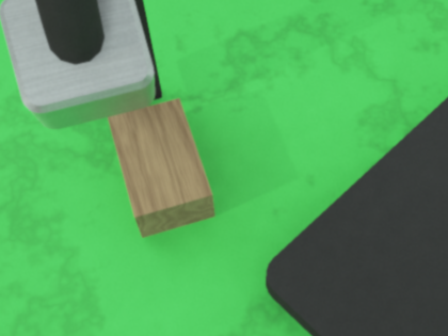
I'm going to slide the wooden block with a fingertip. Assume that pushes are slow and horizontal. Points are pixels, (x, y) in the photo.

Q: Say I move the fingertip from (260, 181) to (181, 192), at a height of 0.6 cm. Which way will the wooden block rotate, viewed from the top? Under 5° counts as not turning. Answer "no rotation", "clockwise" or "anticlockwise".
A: clockwise
